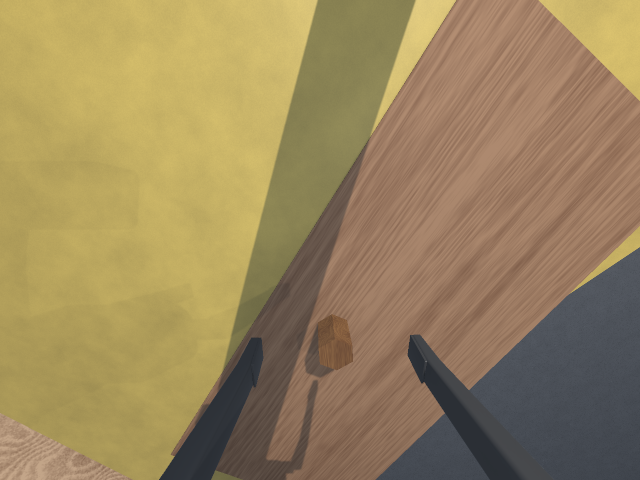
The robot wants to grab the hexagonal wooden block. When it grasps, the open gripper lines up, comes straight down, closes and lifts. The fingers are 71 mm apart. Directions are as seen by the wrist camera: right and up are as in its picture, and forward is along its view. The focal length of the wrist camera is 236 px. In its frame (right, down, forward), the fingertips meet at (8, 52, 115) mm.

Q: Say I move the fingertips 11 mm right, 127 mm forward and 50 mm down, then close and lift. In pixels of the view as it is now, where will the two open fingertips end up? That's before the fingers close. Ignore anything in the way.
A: (304, 340) and (373, 339)

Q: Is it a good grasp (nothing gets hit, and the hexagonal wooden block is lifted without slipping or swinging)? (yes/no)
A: yes
